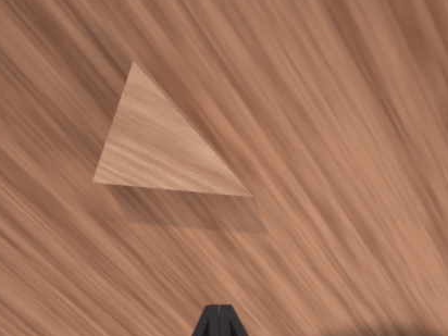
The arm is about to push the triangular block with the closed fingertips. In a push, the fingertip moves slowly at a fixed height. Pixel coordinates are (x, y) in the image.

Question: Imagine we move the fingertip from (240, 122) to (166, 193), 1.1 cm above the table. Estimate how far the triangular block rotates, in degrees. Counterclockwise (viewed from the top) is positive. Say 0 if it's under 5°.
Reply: -53
